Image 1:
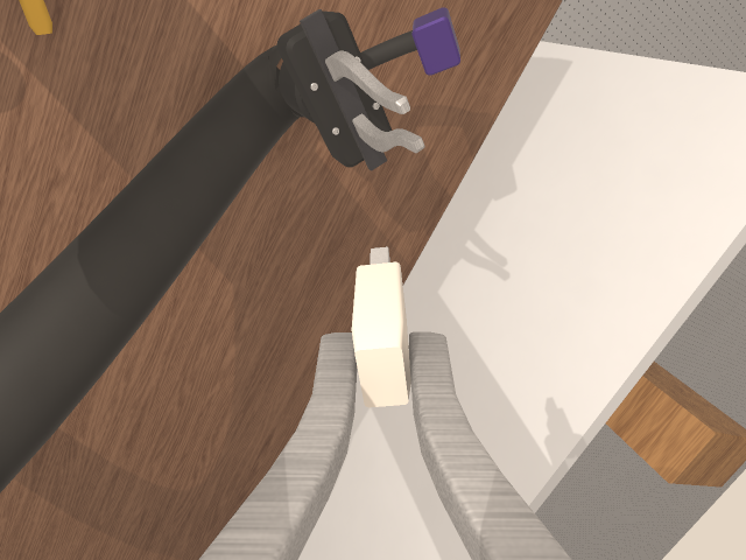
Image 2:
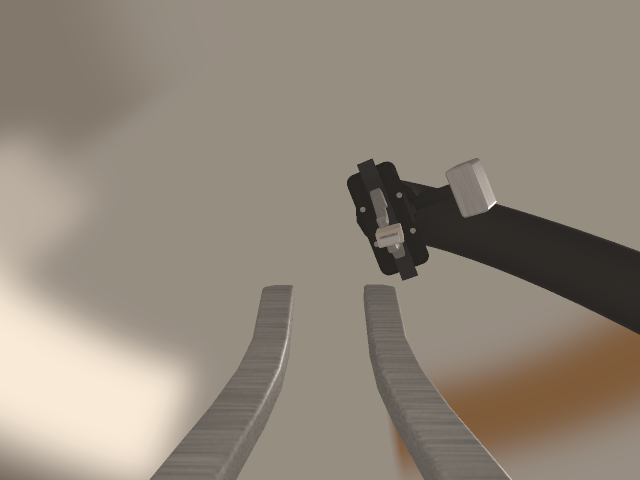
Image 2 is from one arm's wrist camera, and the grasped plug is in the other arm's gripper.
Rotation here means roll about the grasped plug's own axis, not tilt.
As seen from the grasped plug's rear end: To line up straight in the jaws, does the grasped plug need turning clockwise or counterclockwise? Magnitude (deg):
6 deg clockwise

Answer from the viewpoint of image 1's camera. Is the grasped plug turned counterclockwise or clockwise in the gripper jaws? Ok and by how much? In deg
6 deg counterclockwise

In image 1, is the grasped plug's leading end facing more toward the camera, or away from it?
Away
